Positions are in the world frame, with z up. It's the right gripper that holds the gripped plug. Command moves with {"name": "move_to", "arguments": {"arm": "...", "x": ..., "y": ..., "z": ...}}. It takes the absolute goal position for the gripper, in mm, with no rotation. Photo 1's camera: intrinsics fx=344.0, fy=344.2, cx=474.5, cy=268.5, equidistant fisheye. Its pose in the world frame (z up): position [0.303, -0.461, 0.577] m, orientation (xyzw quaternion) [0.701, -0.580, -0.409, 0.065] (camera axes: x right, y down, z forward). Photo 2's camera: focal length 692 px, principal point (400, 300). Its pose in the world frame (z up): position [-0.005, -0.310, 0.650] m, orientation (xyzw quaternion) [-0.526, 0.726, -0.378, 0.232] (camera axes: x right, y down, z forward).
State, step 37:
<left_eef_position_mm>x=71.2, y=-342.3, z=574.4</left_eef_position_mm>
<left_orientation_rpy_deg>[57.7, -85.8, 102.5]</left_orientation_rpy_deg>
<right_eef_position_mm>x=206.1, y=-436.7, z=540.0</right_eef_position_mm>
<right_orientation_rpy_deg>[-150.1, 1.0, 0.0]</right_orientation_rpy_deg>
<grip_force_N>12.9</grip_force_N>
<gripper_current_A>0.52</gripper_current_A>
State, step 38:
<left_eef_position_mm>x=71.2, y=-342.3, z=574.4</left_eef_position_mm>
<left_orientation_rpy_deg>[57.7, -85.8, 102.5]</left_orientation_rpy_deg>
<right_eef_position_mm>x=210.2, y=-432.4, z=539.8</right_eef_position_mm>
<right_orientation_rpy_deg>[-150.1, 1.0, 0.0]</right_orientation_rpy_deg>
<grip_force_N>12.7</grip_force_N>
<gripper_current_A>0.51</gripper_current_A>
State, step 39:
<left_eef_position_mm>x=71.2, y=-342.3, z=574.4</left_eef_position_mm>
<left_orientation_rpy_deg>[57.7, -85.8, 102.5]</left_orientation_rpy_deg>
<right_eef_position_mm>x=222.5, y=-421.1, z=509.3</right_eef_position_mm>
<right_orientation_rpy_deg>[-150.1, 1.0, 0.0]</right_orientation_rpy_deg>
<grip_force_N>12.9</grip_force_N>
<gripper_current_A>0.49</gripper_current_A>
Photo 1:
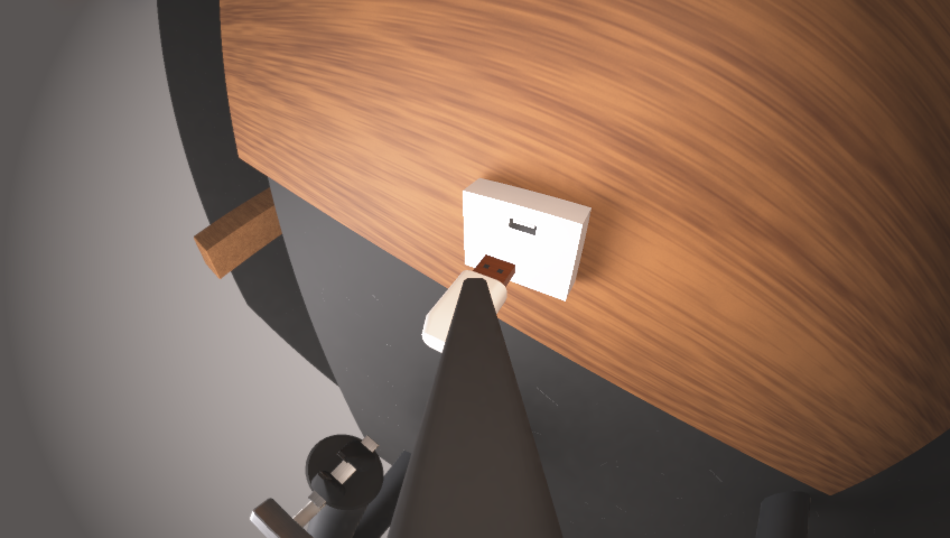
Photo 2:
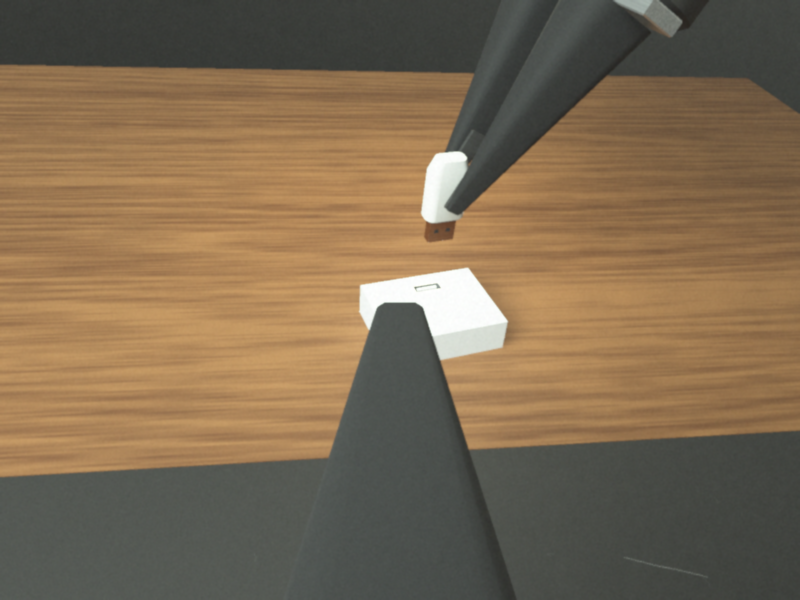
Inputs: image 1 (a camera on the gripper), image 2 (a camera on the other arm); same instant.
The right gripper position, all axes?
x=222.5, y=-421.1, z=509.3
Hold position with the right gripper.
{"name": "move_to", "arguments": {"arm": "right", "x": 222.5, "y": -421.1, "z": 509.3}}
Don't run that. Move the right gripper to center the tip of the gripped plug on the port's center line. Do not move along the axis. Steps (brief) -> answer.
Now at x=222.5, y=-421.1, z=509.3
Move by x=0.0, y=2.8, z=0.0
x: 222.5 + 0.0 = 222.5
y: -421.1 + 2.8 = -418.3
z: 509.3 + 0.0 = 509.3
Final answer: {"name": "move_to", "arguments": {"arm": "right", "x": 222.5, "y": -418.3, "z": 509.3}}
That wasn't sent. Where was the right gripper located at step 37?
x=206.1, y=-436.7, z=540.0
